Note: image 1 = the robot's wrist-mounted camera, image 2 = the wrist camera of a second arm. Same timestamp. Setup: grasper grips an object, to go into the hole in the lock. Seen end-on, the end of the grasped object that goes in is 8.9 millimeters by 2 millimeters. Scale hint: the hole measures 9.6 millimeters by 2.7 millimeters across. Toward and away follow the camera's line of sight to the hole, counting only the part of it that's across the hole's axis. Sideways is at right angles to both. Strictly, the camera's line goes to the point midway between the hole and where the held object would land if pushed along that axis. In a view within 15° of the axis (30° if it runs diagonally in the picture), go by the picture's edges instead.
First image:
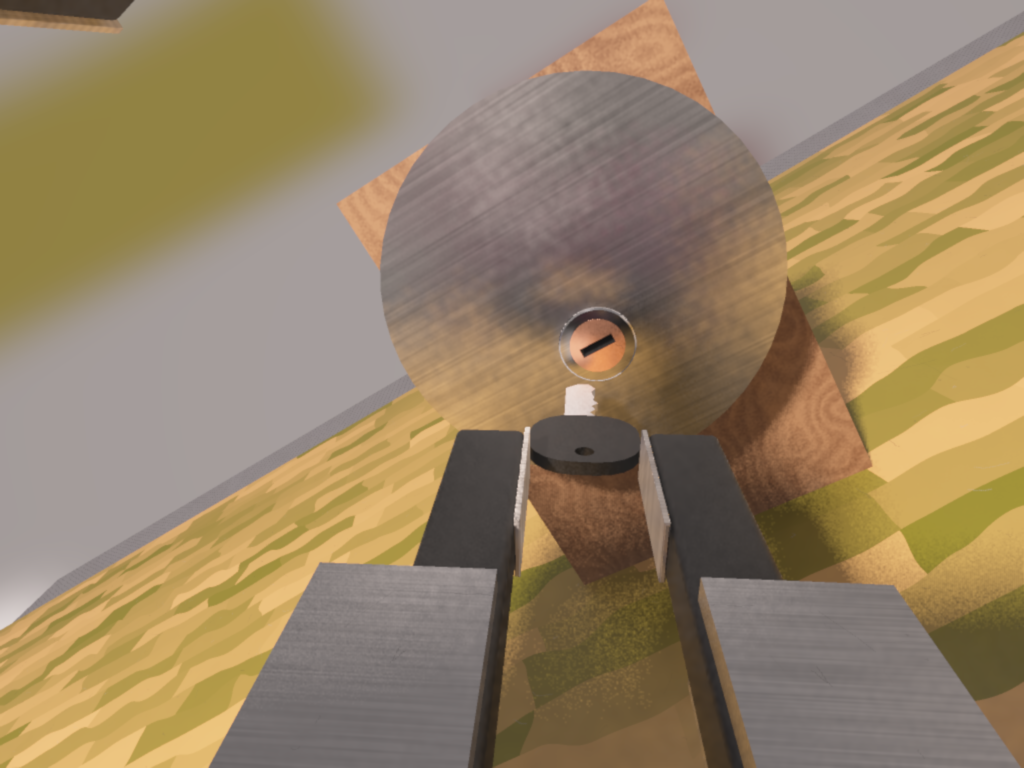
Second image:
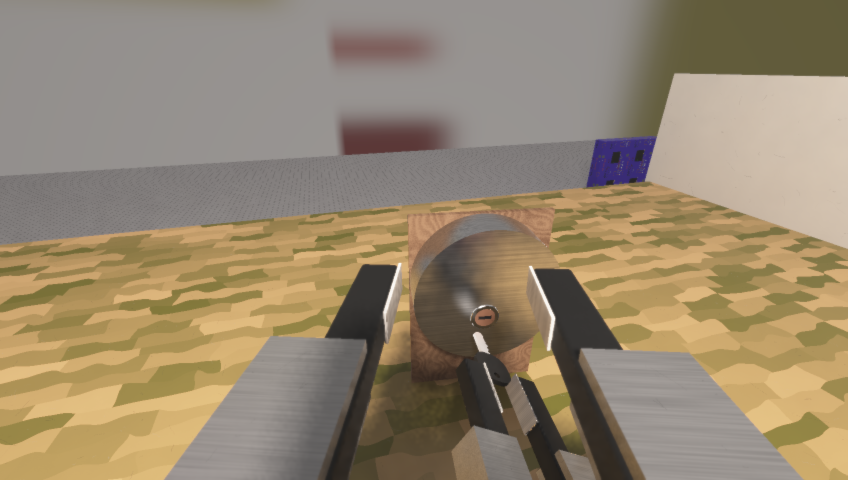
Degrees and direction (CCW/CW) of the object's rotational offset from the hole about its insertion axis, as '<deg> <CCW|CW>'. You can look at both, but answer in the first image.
30 CW
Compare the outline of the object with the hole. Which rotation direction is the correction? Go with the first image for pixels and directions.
Counterclockwise
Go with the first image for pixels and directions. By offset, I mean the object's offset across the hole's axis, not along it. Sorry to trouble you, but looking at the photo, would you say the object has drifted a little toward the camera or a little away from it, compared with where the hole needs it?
away
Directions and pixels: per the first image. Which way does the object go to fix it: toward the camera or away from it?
Toward the camera, 8 mm.
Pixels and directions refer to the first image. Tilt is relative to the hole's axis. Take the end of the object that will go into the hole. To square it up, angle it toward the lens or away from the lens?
Toward the lens
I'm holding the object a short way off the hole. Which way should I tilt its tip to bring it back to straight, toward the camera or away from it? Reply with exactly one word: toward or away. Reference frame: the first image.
toward
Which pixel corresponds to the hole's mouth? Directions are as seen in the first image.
(597, 345)
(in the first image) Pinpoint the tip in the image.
(583, 387)
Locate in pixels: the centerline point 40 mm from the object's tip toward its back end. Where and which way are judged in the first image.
(584, 456)
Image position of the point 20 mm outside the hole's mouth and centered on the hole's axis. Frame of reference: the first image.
(600, 372)
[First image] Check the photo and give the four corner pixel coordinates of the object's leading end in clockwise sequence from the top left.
(578, 384), (588, 384), (588, 391), (578, 391)
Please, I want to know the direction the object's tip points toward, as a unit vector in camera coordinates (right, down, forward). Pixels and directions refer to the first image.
[0.10, -0.35, 0.93]
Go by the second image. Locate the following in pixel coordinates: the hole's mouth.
(485, 317)
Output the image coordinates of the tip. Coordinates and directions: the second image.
(477, 333)
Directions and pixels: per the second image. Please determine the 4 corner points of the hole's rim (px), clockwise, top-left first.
(478, 316), (491, 315), (491, 318), (478, 319)
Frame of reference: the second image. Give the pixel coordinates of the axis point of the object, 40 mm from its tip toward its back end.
(495, 376)
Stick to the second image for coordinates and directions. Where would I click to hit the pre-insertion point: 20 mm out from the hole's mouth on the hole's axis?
(493, 336)
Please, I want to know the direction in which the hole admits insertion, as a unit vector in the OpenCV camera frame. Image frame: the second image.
[-0.13, -0.43, 0.89]
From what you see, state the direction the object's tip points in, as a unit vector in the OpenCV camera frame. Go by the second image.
[-0.13, -0.41, 0.91]
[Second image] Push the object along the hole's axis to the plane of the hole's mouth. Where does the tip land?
(474, 324)
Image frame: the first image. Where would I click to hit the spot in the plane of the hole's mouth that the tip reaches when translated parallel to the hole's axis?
(582, 375)
